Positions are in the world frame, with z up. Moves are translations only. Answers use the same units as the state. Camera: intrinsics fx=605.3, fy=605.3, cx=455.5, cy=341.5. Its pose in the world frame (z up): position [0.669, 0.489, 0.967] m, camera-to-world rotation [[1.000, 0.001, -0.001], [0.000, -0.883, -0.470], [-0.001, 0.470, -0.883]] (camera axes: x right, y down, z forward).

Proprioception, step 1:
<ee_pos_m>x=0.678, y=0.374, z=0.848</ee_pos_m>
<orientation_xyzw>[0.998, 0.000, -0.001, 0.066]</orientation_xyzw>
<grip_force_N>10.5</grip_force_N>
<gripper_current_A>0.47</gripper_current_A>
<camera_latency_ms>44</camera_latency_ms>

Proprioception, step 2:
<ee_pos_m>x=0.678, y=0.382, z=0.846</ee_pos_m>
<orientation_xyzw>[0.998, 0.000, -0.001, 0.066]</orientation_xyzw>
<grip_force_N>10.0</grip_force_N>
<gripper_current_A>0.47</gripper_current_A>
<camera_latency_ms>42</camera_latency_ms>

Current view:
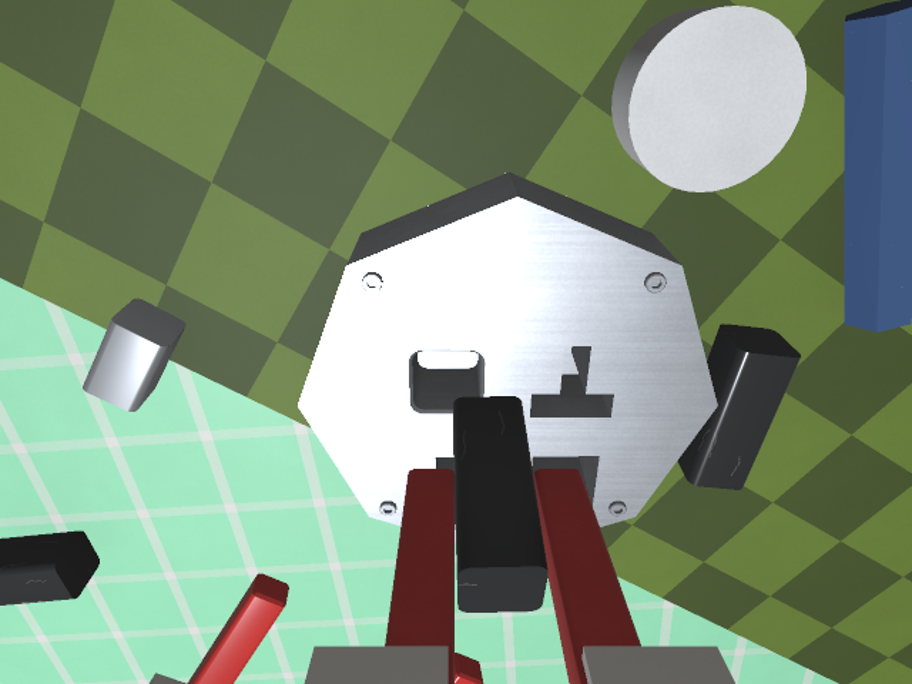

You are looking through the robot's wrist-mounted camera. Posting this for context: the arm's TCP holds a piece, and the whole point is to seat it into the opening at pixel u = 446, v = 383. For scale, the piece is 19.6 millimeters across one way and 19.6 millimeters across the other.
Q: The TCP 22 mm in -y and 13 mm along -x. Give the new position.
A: x=0.665, y=0.360, z=0.846
